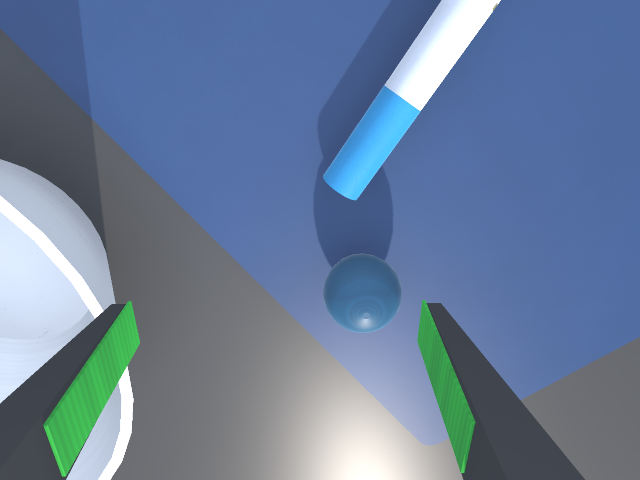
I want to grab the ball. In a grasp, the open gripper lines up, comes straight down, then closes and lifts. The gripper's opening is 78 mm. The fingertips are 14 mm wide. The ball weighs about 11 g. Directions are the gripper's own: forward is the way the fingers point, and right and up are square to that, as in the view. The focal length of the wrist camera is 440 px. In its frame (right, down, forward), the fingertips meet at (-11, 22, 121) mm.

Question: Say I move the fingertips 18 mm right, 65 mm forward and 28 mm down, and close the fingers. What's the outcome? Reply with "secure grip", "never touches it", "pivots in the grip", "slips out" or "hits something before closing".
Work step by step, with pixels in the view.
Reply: Open fingertips: (243, 285) and (422, 285)
Their height above the table: 8 mm
Way in: clear.
The fingers overlap it by 25 mm from their tips.
Width at the pads: 32 mm
Once gripped, the pads press on it head-on.
Weight: about 11 g
Center of mass: (362, 292), 1 mm horizontally from the middle of where it's gripped
The pads can hold that.
Answer: secure grip

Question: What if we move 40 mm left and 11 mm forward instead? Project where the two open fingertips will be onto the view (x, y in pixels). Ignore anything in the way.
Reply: (14, 300) and (278, 299)

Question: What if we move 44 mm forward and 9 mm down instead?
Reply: (184, 270) and (392, 270)

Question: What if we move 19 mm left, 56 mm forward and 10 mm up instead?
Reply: (135, 212) and (340, 212)
